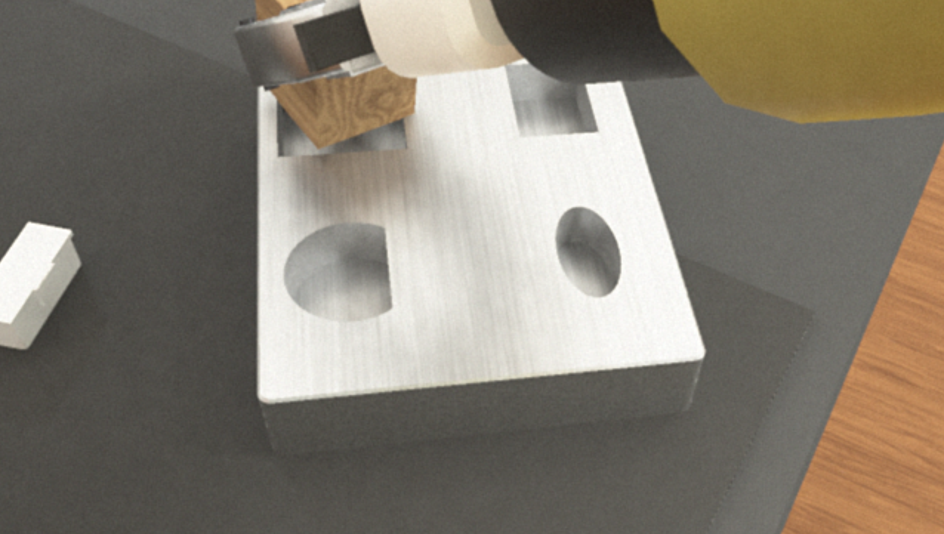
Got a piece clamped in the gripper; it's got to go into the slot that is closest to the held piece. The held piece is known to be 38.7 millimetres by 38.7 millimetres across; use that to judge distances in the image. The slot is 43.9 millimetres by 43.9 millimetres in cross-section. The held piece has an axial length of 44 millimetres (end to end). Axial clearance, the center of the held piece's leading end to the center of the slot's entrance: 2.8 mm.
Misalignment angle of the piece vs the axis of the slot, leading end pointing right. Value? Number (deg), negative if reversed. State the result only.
-5.2

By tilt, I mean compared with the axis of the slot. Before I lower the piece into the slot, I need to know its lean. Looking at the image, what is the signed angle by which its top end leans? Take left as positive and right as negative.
-5.2°

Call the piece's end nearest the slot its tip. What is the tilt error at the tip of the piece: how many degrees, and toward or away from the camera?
1.9° away from the camera

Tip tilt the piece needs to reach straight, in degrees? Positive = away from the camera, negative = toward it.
-1.9°

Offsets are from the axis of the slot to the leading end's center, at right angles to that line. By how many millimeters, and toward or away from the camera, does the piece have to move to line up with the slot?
3.5 mm toward the camera.

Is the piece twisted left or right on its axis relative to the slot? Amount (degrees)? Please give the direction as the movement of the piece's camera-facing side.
28.1° right

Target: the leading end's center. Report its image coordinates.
(338, 98)

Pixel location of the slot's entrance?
(340, 110)

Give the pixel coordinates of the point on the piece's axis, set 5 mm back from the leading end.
(338, 87)

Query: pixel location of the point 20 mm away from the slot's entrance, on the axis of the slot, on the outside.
(334, 64)

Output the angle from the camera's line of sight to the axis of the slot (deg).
49.9

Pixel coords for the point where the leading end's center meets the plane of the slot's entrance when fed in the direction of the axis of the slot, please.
(339, 104)

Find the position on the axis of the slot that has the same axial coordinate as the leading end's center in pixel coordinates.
(339, 104)
